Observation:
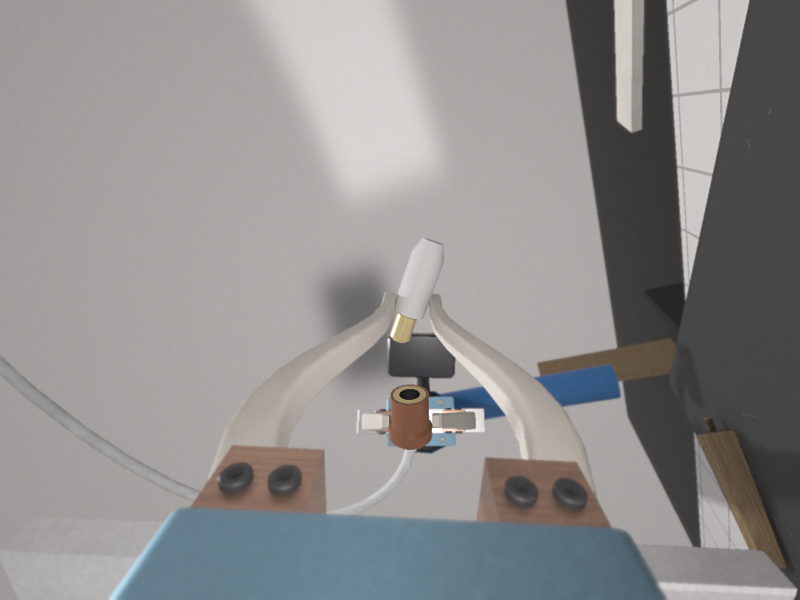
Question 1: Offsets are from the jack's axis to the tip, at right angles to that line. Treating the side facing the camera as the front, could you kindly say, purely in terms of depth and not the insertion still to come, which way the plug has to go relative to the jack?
Toward the front

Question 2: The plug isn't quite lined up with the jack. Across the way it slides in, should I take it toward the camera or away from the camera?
toward

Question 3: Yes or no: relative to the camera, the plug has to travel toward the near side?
Yes

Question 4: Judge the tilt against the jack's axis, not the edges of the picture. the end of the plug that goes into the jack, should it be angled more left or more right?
right

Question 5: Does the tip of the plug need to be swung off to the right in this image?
Yes.

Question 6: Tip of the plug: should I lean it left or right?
Right.

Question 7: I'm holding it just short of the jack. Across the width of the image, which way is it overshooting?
To the left.

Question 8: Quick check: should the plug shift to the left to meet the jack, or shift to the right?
It should shift to the right.
